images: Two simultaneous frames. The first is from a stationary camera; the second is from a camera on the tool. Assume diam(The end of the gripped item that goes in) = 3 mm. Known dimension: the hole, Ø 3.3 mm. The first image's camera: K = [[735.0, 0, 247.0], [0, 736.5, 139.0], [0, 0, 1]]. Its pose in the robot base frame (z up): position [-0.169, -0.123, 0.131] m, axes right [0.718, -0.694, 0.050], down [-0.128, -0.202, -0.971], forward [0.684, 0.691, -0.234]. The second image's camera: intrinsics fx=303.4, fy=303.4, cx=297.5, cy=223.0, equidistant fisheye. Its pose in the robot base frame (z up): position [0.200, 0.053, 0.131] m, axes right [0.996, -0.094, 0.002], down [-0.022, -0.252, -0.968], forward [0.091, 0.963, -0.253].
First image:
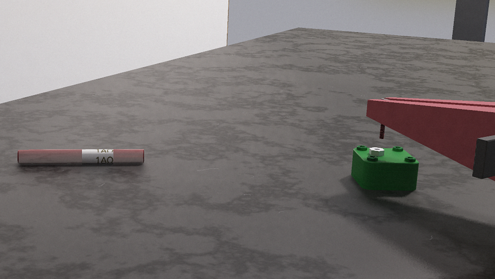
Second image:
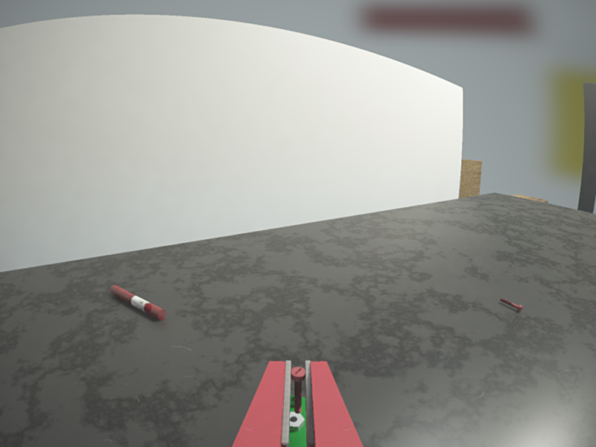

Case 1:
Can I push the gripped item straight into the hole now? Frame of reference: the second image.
Not yet. Shift the gripped item 1.9 mm to the left and 1.3 mm further from the camera. Then guide it straight in.
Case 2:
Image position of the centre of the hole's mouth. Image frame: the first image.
(376, 149)
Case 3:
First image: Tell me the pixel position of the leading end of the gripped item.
(381, 138)
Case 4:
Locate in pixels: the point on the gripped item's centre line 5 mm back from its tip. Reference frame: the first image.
(382, 130)
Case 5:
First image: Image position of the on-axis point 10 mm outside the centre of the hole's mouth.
(378, 133)
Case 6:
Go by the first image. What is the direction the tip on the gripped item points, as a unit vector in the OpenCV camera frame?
[-0.05, 0.97, 0.23]
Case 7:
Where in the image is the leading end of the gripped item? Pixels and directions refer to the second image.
(297, 411)
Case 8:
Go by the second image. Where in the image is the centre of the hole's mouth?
(293, 419)
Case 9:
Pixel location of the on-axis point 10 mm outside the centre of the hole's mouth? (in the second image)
(293, 404)
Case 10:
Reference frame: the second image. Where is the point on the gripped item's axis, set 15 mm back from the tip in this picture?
(297, 387)
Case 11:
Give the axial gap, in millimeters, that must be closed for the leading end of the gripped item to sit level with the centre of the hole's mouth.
7.0 mm
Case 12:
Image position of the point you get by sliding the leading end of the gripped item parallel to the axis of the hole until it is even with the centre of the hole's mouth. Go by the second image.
(297, 421)
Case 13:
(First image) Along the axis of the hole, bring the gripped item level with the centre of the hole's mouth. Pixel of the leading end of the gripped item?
(380, 149)
